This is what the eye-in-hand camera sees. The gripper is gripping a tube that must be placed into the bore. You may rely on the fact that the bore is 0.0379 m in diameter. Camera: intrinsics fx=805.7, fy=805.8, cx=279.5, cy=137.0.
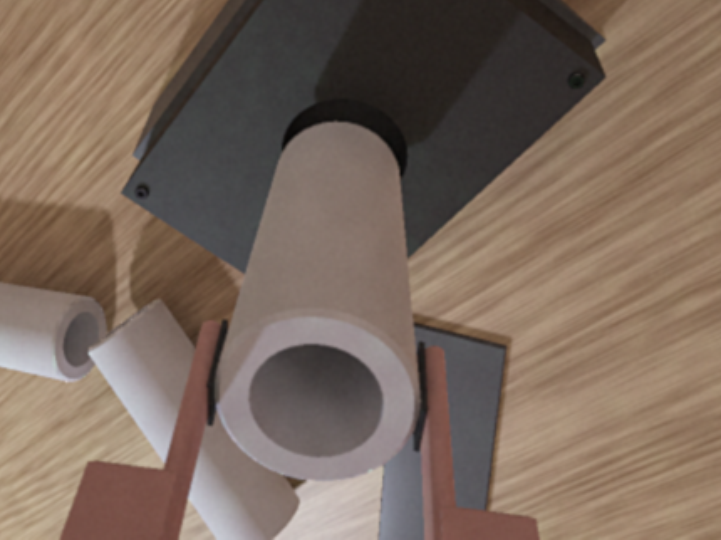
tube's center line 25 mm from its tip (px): (333, 217)
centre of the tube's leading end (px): (337, 180)
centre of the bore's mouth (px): (343, 155)
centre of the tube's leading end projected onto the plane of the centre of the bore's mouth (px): (341, 156)

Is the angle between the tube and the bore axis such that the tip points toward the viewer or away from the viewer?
away

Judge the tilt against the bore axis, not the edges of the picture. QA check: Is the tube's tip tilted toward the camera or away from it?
The tip is tilted 11.2° away from the camera.
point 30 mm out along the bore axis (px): (333, 213)
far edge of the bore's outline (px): (334, 206)
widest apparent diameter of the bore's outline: 127 px
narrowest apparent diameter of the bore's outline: 107 px
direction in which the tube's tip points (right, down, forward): [0.10, -0.33, 0.94]

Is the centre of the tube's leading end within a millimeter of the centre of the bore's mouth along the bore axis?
no
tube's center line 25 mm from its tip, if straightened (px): (327, 233)
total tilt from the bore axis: 11.3 degrees
